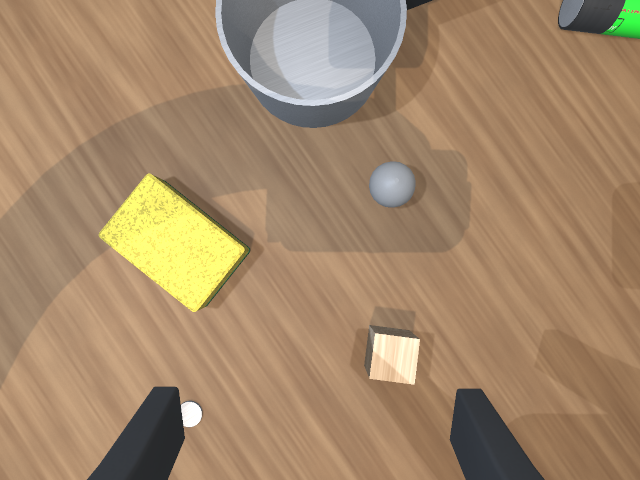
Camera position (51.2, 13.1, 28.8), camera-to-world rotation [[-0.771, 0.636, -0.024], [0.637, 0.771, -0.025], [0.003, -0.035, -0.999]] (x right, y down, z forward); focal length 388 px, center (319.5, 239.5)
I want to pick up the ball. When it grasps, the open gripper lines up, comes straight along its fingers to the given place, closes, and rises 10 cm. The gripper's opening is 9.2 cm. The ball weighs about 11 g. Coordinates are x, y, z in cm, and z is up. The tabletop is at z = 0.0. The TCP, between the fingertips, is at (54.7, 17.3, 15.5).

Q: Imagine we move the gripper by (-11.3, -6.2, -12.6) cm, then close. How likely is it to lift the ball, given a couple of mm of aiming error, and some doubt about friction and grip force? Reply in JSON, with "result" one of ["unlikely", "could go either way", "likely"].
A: {"result": "unlikely"}

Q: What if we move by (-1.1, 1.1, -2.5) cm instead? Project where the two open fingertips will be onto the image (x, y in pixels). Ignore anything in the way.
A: (240, 392) and (468, 393)
